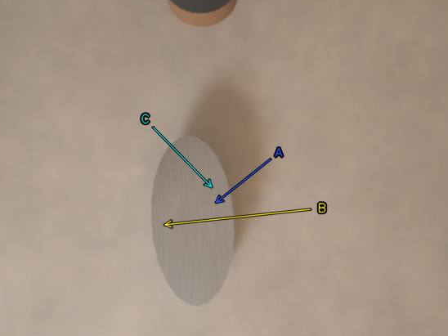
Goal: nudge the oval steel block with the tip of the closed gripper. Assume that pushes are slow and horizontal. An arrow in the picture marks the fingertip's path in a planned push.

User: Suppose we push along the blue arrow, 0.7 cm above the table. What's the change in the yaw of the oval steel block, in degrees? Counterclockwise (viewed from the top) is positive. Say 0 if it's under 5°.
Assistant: 0
